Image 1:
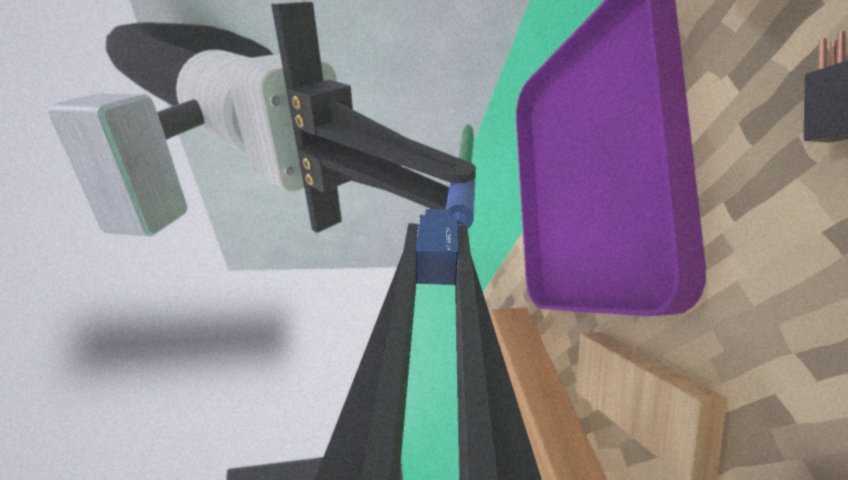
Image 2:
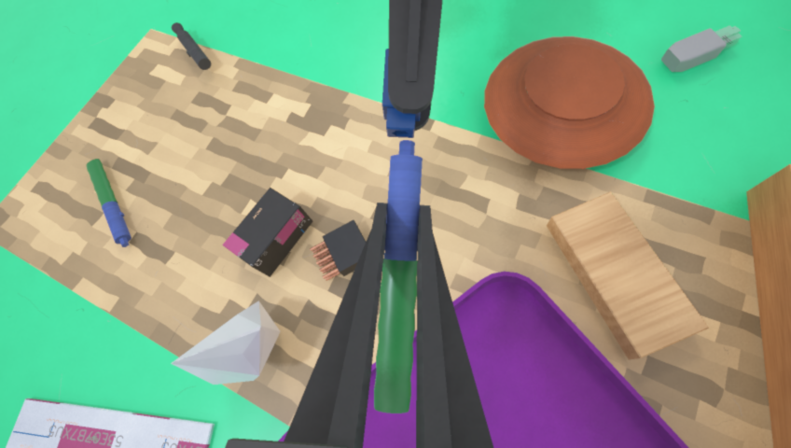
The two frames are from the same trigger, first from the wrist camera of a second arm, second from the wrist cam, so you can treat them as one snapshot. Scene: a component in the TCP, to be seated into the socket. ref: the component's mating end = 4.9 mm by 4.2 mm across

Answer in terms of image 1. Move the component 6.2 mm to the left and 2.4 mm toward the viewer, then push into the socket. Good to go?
Not yet. Tilt the component's tail end 4° to the left, pivoting on its leading end. Then make that move, and push it straight in.
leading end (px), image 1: (458, 226)
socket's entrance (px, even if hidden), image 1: (437, 220)
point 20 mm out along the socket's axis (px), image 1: (438, 191)
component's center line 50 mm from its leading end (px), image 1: (464, 162)
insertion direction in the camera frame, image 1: [-0.04, 0.55, -0.83]
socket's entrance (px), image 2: (400, 133)
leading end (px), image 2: (407, 141)
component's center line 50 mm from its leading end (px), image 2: (398, 300)
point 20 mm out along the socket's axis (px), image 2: (396, 199)
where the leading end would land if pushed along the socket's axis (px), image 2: (407, 141)
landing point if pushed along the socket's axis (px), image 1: (458, 227)
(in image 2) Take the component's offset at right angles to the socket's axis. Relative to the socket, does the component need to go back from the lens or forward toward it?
Forward toward the lens, 6.3 mm.
